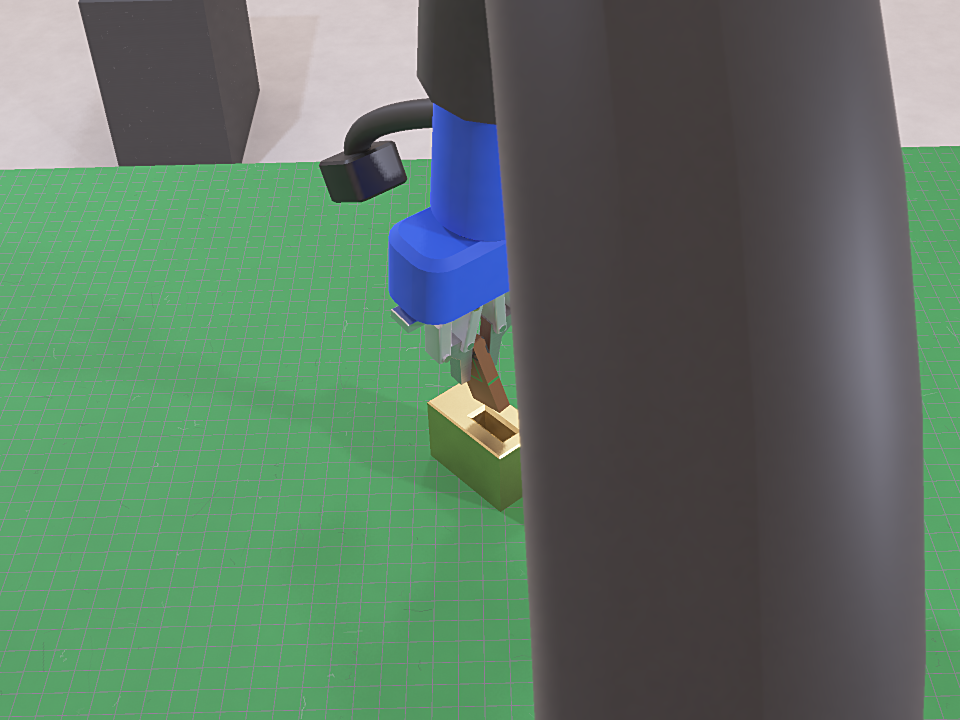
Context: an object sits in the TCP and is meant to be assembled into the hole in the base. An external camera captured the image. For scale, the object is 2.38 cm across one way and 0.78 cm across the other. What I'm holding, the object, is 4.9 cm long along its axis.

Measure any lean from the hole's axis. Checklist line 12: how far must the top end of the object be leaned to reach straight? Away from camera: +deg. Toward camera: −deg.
-4°

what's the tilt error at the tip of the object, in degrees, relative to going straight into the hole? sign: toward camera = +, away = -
+4°

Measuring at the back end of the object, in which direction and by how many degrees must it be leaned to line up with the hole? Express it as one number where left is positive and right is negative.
-16°

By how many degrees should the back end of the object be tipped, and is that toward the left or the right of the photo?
16°, toward the right.
